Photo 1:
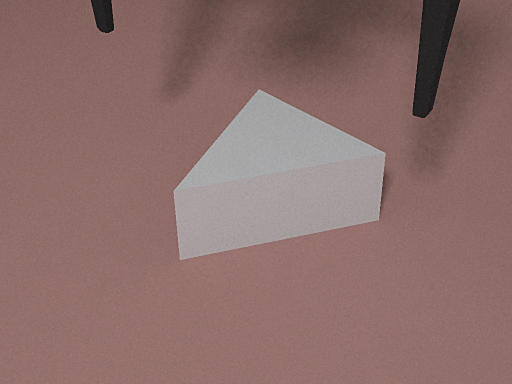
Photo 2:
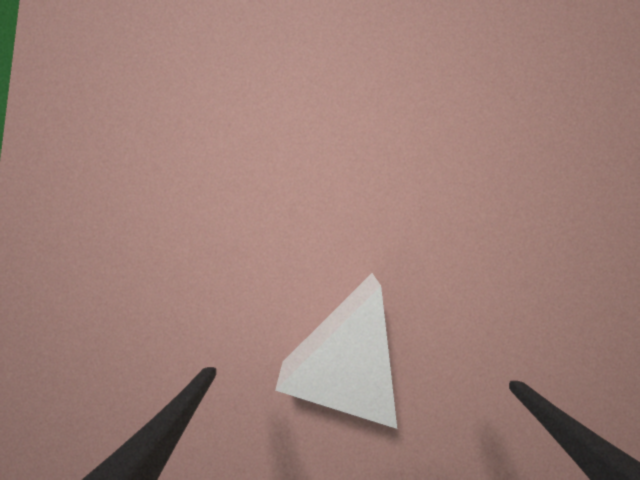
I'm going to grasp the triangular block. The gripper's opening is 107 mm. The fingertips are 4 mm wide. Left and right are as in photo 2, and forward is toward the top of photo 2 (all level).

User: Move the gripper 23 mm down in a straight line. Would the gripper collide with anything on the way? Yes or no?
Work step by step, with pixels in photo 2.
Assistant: Path of the gripper's tip: (362, 378) to (356, 350)
Height above the table: 61 mm to 39 mm
Nothing is in the way.
Answer: No
